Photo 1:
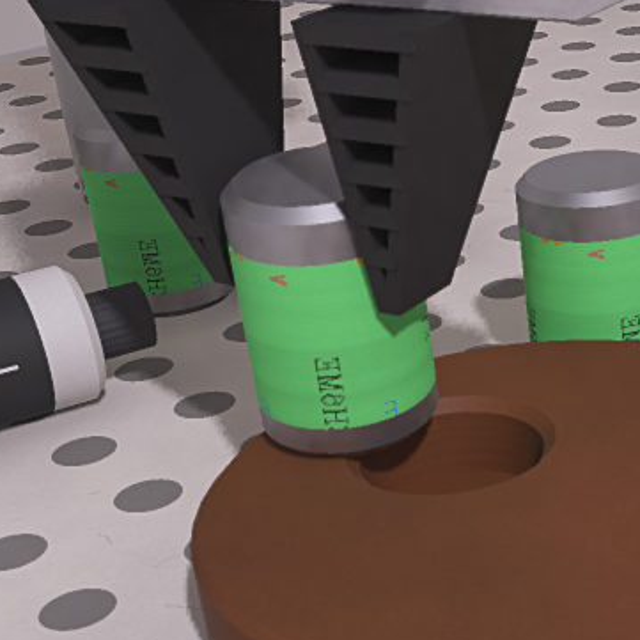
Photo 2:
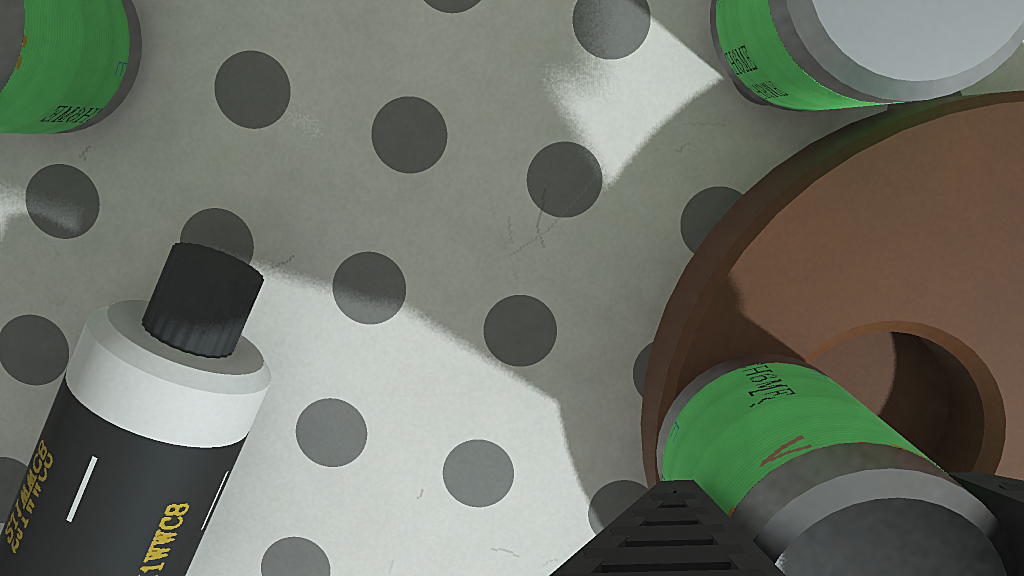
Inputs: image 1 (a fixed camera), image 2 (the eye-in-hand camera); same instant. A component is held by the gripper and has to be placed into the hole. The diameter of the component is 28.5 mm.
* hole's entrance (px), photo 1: (451,442)
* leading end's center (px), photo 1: (352,417)
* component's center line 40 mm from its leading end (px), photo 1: (316,189)
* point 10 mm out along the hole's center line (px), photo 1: (443,385)
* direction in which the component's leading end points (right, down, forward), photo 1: [0.05, 0.86, 0.51]
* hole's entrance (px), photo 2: (887,435)
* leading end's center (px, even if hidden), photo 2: (753,446)
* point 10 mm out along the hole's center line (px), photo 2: (917,460)
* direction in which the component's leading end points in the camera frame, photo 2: [-0.03, -0.21, 0.98]
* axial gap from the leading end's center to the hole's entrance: 0.9 mm
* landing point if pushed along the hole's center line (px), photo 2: (751,443)
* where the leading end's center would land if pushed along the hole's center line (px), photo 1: (353,422)
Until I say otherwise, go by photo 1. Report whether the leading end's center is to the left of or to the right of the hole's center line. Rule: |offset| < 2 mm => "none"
left
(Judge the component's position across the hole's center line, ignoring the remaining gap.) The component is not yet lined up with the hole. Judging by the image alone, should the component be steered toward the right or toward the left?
Toward the right
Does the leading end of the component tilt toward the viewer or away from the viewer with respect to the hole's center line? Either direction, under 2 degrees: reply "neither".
away
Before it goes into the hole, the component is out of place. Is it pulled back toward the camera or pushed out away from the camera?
Pushed out
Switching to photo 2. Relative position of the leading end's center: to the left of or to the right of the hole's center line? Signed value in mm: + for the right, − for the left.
-19.1
